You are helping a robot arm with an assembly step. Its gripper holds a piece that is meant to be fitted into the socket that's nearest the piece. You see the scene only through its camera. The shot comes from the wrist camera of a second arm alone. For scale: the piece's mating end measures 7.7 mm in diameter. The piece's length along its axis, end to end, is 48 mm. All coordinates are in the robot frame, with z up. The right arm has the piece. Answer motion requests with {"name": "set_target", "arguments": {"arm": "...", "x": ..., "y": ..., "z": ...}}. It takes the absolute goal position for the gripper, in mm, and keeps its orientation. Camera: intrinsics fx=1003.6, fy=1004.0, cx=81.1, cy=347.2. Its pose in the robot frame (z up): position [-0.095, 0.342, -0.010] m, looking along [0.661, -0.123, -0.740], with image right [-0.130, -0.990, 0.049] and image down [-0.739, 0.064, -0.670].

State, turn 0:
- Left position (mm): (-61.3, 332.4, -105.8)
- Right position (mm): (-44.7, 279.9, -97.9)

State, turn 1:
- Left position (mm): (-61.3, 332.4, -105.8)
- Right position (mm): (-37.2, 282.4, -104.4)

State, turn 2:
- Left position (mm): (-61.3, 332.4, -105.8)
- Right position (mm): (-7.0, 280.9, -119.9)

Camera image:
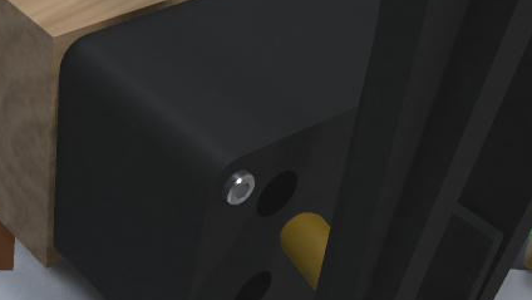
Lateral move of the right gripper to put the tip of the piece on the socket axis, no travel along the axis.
{"name": "set_target", "arguments": {"arm": "right", "x": -5.8, "y": 278.6, "z": -119.5}}
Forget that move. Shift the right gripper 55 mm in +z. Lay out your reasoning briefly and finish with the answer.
Now at (-7.0, 280.9, -119.9)
Move by (0.0, 0.0, 55.0)
x: -7.0 + 0.0 = -7.0
y: 280.9 + 0.0 = 280.9
z: -119.9 + 55.0 = -64.9
So: {"name": "set_target", "arguments": {"arm": "right", "x": -7.0, "y": 280.9, "z": -64.9}}
